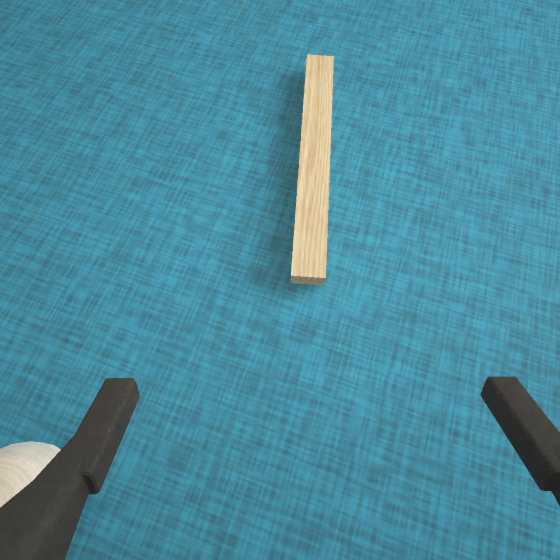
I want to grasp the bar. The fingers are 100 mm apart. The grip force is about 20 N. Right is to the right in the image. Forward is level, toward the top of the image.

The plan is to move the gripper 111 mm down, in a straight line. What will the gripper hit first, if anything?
The table
